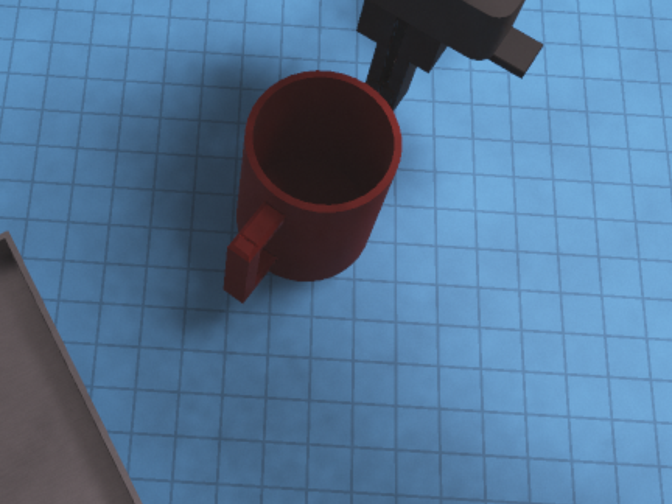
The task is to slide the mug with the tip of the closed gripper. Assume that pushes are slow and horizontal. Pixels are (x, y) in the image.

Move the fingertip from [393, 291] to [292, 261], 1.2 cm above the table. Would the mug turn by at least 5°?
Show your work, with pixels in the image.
In the image, it goes mostly left.
The center of mass is at [304, 195]. Projected to the push's height, it's at [298, 218].
The push's line passes below the center of mass.
Pushing left, below the center of mass, turns it clockwise.
Answer: Yes
